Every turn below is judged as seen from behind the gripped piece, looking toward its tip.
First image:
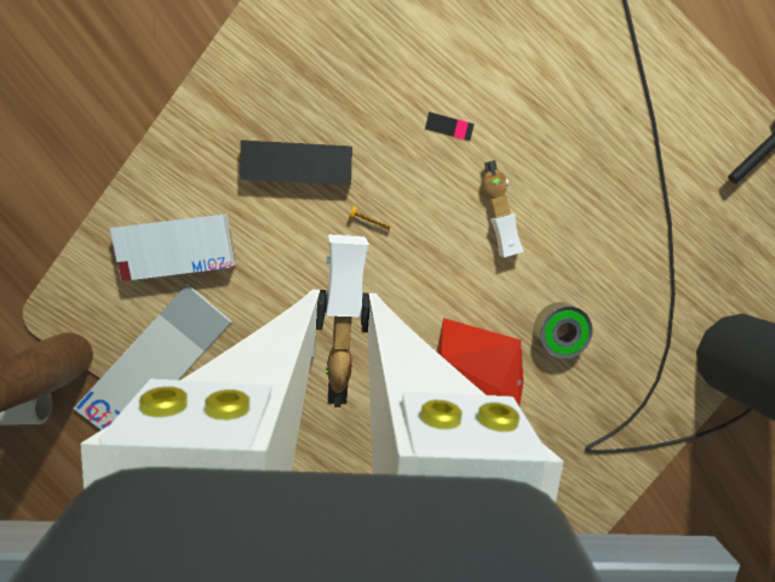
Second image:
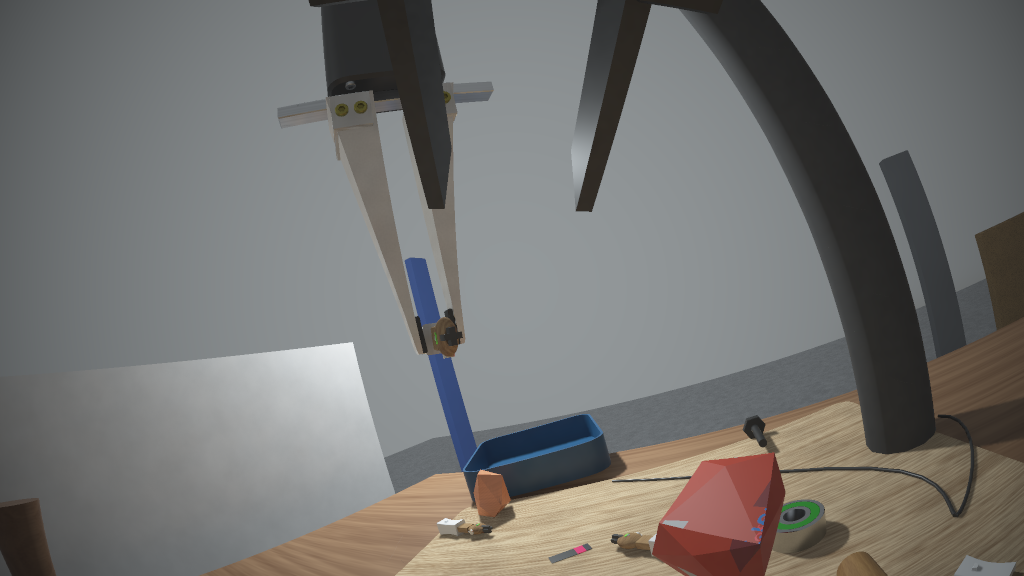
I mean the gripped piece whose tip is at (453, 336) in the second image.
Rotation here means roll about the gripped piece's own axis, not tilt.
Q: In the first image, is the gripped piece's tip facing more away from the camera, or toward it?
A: Away
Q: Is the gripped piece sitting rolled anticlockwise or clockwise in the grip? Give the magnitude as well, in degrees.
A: 5 degrees anticlockwise
